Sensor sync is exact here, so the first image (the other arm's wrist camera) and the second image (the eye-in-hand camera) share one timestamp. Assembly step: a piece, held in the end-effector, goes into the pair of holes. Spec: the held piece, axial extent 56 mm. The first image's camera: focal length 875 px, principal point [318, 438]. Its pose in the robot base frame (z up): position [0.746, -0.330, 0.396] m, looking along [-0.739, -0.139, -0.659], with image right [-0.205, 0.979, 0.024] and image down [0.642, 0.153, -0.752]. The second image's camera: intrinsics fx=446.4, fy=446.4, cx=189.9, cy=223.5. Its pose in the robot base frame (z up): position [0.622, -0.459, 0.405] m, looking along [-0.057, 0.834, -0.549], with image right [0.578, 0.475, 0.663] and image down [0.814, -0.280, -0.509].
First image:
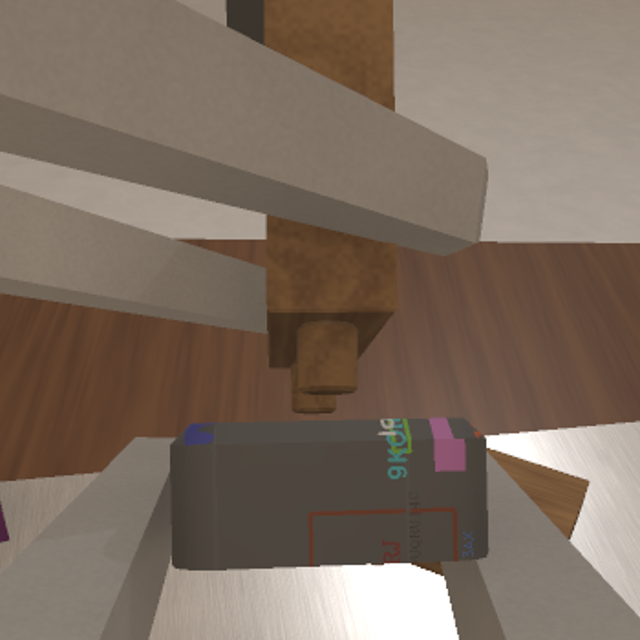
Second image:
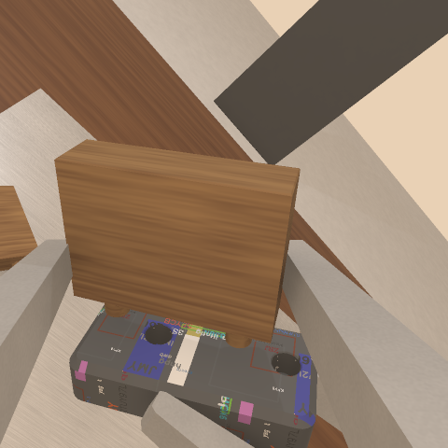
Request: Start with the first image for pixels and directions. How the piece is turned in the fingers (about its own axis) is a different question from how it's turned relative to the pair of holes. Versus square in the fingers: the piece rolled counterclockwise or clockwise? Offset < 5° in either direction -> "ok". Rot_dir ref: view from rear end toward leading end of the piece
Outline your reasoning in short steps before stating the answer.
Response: Across its leading end, its midline runs from [295, 404] to [344, 403]
Square in the fingers, that would run from [296, 403] to [342, 404]
So it's rolled about 20° clockwise
Answer: clockwise

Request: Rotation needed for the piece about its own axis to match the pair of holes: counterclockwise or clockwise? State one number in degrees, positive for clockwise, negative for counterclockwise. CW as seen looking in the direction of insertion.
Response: -3

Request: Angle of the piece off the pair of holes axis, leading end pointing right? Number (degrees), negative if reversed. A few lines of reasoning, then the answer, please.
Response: Leading end at [319, 404]
50 mm back along its center line: [316, 100]
If it were straight, that would be at [312, 96]
The difference has a component of 3.8 px right
At about 6.12 px/mm, that's 3.8 / 6.12 = 0.6 mm
Its rear end leans asin(0.6 / 50) = 1° that way, so its leading end points left
Answer: -1

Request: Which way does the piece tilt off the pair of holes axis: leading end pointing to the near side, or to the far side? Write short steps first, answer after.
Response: Leading end at [319, 404]
50 mm back along its center line: [316, 100]
If it were straight, that would be at [312, 96]
The difference has a component of 3.9 px to the far side
At about 2.4 px/mm, that's 3.9 / 2.4 = 1.6 mm
Its rear end leans asin(1.6 / 50) = 2° that way, so its leading end points to the near side
Answer: near side

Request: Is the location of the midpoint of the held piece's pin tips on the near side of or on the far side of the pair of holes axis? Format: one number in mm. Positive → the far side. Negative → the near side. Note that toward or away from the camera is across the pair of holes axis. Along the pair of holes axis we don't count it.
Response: +15.7

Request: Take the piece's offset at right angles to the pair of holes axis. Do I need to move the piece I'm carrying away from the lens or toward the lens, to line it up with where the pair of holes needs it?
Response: I need to move it toward the lens.
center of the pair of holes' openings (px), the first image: [318, 425]
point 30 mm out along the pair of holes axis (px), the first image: [313, 217]
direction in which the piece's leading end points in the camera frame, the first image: [0.01, 1.00, -0.04]
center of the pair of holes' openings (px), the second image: [220, 348]
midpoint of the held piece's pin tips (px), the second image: [175, 324]
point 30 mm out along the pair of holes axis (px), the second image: [229, 272]
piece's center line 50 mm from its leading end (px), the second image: [175, 183]
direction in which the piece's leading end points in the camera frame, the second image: [-0.02, 0.87, 0.50]
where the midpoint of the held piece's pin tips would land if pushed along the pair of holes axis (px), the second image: [175, 332]
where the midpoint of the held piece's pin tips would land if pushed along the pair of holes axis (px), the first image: [320, 427]

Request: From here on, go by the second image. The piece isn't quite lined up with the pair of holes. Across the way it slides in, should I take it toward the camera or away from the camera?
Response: toward

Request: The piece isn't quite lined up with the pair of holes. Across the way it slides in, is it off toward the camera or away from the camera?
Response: away

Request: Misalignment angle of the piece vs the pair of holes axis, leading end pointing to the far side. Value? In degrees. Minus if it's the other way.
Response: -1

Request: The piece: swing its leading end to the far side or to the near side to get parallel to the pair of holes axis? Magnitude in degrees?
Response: far side, 1°
